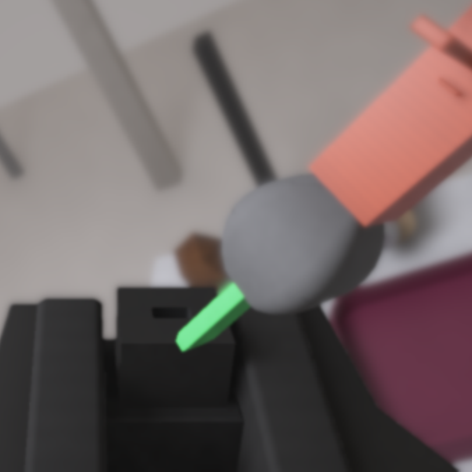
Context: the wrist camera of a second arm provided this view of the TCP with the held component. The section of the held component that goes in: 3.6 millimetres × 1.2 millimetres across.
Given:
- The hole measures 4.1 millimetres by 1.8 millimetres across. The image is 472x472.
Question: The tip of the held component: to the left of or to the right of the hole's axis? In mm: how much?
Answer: right, 1.8 mm
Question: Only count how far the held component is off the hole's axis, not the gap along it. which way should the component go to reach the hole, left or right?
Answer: left
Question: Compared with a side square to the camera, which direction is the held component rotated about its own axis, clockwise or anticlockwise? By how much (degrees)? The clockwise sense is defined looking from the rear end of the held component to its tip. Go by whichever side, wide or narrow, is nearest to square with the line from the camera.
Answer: clockwise, 13°
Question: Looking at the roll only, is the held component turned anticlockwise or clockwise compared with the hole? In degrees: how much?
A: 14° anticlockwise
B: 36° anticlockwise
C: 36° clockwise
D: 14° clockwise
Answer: B
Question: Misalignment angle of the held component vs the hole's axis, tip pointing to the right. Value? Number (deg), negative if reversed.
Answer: -32
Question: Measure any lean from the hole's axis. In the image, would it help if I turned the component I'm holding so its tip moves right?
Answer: Yes
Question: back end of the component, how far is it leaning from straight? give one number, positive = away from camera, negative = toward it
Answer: -3°
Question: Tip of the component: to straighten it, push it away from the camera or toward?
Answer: Toward
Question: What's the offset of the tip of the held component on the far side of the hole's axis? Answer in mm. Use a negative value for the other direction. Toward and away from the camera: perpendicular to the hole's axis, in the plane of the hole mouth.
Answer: -13.1
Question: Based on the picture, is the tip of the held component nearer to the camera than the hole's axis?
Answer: yes
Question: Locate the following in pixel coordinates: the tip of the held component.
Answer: (189, 342)
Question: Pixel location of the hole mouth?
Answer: (171, 312)
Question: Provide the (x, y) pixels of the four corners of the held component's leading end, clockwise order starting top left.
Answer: (176, 340), (195, 333), (202, 344), (182, 351)
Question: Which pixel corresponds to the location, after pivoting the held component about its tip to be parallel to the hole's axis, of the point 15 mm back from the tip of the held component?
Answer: (205, 168)
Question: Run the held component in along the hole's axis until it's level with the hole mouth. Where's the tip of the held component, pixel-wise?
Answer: (182, 419)
